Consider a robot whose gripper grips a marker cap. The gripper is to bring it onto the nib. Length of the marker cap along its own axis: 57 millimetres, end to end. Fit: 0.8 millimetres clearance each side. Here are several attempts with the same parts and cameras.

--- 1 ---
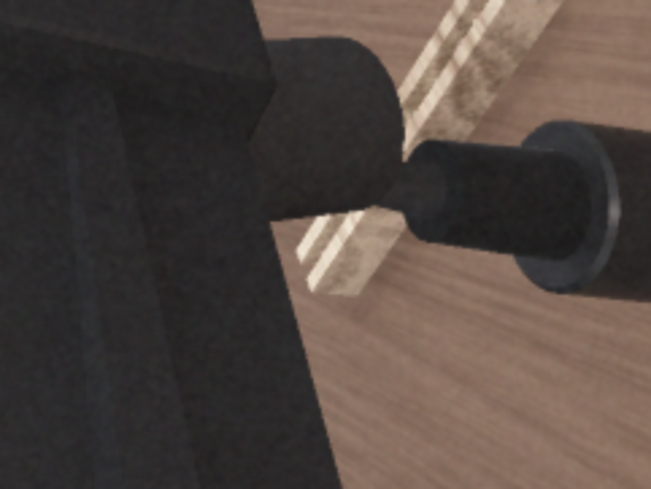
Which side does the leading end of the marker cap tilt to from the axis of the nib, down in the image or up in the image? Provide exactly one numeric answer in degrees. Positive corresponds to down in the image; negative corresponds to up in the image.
-10

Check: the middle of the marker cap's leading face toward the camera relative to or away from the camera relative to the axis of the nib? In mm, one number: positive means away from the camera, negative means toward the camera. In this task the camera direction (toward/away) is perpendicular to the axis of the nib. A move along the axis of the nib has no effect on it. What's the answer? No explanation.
-4

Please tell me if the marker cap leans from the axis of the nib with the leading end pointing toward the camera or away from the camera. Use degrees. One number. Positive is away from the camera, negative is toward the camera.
11

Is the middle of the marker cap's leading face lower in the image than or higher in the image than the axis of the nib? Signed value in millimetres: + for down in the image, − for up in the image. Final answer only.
-5
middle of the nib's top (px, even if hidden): (343, 180)

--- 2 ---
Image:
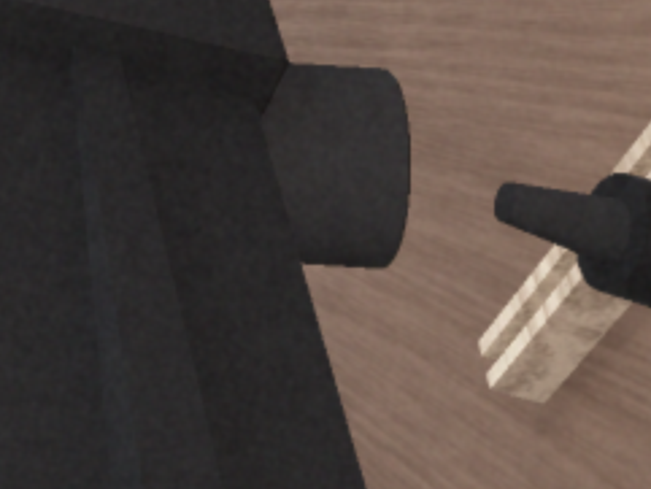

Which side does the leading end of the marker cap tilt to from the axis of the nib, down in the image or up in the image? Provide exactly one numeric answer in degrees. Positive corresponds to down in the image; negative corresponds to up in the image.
-12

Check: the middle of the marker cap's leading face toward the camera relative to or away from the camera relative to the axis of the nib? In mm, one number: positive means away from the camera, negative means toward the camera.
0

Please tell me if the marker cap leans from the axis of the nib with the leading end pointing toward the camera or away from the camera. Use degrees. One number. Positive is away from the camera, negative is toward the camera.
-8

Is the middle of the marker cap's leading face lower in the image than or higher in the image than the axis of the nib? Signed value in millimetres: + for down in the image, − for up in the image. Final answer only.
0
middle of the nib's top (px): (504, 201)

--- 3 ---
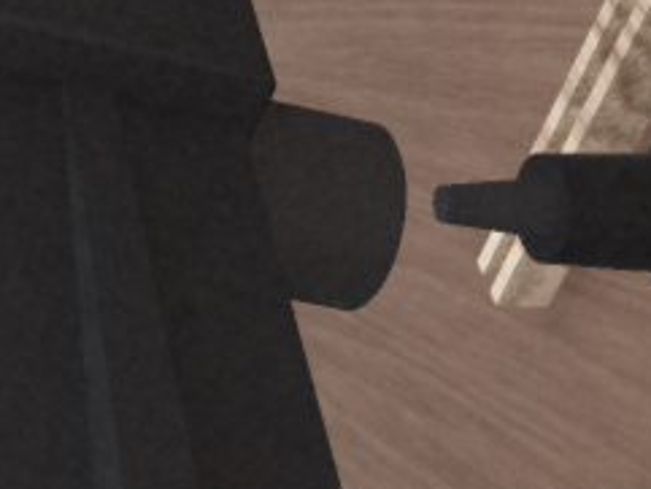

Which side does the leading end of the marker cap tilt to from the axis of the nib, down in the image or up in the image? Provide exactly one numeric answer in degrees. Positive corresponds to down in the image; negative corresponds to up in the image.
9

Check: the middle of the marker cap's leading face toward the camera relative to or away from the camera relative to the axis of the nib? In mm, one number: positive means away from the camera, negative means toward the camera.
-5

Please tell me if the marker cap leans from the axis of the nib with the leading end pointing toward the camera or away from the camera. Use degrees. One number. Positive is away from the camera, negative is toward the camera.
5

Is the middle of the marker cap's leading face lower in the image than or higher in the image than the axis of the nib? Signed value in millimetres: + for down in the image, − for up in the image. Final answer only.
1
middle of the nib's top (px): (440, 203)

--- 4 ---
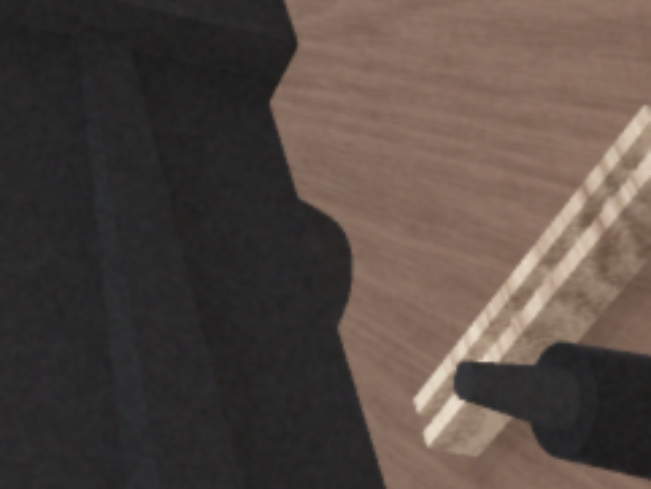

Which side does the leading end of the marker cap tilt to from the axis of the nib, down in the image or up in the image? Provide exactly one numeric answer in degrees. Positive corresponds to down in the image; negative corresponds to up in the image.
14

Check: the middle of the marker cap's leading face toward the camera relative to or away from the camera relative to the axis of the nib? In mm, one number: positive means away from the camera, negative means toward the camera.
5

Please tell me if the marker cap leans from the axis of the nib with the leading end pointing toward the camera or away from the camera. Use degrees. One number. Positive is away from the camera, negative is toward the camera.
16

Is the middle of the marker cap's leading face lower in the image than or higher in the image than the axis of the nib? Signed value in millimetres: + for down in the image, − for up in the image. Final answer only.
-4
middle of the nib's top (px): (463, 380)

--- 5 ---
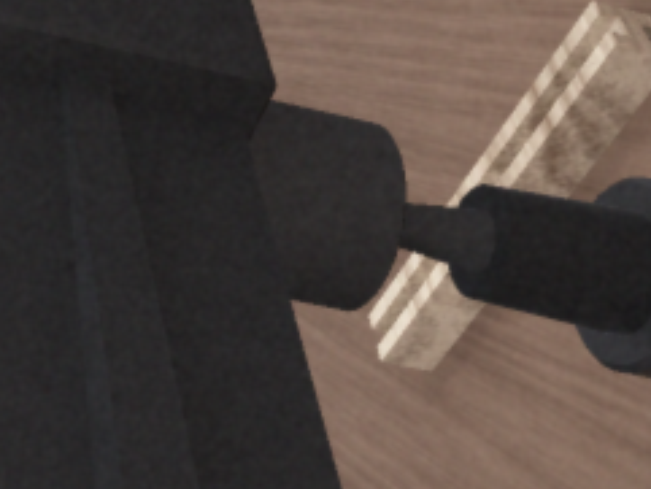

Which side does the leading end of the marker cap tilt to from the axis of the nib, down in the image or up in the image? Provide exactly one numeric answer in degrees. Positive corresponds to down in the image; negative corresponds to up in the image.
0

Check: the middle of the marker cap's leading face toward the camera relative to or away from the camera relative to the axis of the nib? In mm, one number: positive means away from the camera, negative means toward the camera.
0

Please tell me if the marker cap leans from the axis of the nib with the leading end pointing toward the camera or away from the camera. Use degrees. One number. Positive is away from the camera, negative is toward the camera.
0

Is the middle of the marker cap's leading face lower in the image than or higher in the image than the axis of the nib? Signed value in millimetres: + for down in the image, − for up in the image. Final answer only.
0
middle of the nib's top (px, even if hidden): (378, 219)

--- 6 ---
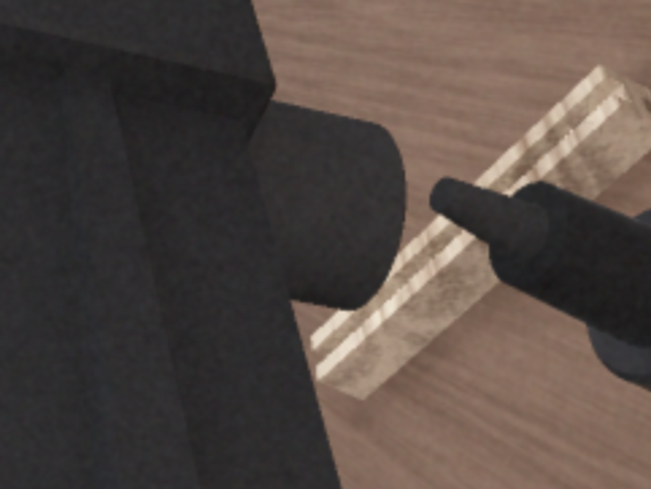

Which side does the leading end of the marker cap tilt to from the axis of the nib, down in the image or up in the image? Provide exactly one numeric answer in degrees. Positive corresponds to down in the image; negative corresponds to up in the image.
-11

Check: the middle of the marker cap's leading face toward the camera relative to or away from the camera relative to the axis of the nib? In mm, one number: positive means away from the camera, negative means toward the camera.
-3

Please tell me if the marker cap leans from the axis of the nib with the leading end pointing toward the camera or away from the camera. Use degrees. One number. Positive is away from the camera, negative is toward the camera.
-4

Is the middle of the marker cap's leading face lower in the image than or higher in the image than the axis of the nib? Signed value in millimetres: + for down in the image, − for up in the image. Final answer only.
5
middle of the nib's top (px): (441, 194)

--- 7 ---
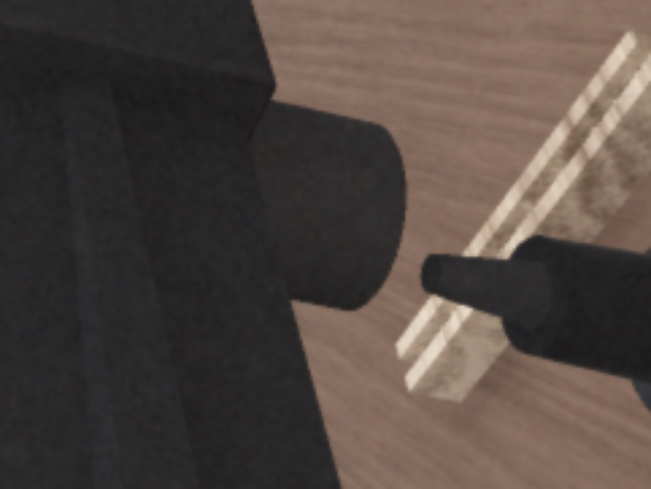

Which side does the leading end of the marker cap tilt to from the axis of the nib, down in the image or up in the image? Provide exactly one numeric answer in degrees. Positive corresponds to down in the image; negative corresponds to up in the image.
0

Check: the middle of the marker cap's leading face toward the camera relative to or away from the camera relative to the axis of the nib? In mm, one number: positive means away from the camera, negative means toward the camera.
3

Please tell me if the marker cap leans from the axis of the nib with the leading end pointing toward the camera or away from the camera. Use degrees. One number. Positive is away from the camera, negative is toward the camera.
0

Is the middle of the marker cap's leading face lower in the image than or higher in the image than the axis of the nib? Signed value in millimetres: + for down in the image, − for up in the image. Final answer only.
-3
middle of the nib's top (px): (430, 273)

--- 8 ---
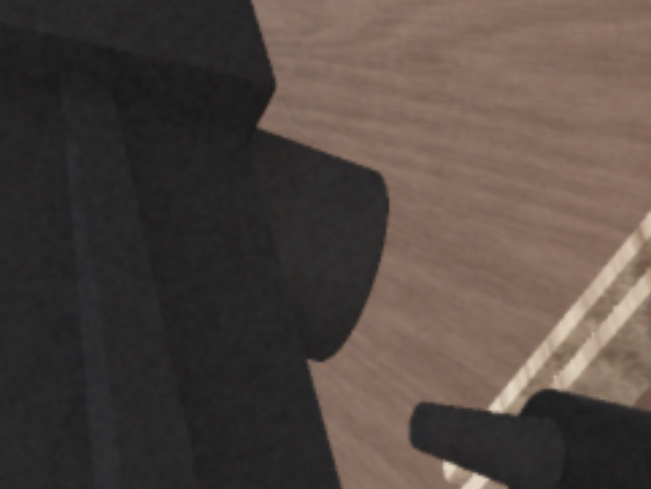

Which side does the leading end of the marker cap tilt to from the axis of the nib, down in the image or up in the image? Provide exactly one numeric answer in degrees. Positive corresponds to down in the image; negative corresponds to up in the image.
5

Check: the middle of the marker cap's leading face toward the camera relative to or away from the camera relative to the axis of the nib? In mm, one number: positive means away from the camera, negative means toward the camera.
12

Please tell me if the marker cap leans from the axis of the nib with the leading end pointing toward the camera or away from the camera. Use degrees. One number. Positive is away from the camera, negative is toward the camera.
-6

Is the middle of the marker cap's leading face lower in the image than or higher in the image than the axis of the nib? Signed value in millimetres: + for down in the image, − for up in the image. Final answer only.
-10
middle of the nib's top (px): (419, 425)
